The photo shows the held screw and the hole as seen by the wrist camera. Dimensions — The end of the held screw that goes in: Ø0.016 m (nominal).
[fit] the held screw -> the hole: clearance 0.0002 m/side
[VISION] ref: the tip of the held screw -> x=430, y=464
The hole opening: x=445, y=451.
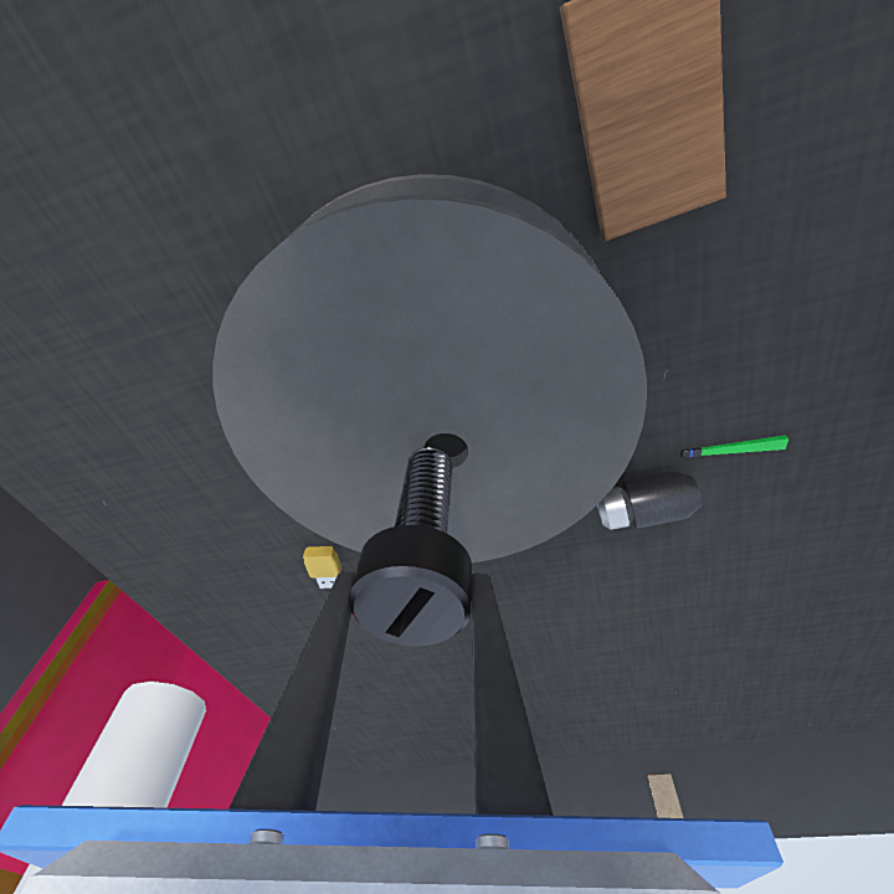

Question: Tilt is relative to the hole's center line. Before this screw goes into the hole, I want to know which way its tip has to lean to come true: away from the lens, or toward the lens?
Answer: Toward the lens
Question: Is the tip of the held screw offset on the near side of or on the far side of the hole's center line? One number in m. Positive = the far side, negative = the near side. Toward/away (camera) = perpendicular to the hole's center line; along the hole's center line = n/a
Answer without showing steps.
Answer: 0.0004
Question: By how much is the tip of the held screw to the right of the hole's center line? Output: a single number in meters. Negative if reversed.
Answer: -0.0051
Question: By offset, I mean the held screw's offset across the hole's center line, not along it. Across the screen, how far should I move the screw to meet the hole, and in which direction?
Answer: 5.1 mm to the right
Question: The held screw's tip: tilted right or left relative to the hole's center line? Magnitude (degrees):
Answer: right, 2 deg
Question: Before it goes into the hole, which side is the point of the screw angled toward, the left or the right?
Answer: It's angled toward the right.
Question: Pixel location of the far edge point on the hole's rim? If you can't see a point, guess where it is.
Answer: x=444, y=468
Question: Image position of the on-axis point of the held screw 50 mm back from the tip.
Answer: x=414, y=578
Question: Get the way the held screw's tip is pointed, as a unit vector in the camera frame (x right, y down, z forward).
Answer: [0.05, -0.57, 0.82]
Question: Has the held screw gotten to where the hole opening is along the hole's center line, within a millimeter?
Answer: no
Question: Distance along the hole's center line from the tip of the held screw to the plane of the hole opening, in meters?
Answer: 0.0074 m
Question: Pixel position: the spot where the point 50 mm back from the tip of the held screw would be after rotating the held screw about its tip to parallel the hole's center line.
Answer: x=418, y=585
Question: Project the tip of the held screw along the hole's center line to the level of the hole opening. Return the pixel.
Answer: x=431, y=451
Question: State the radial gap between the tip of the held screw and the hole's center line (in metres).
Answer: 0.0051 m
